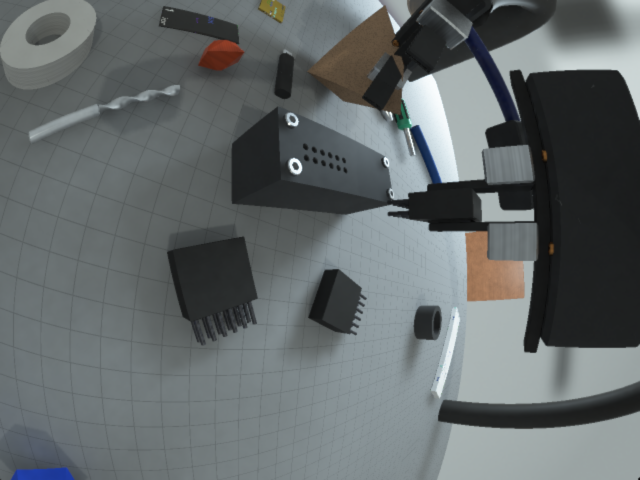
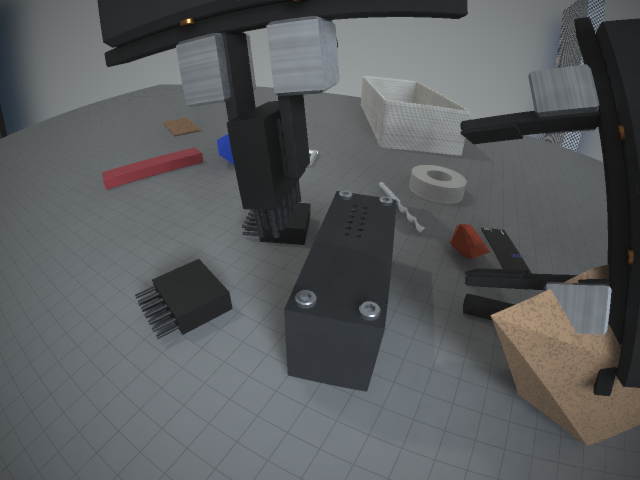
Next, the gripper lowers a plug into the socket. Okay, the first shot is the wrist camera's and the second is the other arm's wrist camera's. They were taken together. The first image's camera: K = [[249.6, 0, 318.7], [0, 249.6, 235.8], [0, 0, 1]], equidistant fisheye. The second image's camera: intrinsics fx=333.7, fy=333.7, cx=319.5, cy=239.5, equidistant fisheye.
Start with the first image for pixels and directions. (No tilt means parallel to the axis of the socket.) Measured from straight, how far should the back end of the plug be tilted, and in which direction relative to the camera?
2°, away from the camera

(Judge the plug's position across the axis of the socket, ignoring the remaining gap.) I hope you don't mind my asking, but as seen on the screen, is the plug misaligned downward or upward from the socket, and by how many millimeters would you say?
Downward, 32.3 mm

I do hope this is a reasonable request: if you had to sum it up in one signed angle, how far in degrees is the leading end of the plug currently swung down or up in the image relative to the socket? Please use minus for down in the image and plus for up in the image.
+7°

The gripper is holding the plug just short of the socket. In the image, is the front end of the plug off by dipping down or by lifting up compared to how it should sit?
up

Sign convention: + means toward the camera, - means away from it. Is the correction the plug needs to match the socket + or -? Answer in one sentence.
The correction is +.

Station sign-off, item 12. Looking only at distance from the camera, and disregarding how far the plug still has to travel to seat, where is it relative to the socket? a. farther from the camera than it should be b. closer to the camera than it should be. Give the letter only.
a

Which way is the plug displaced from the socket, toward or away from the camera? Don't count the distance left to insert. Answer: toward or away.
away
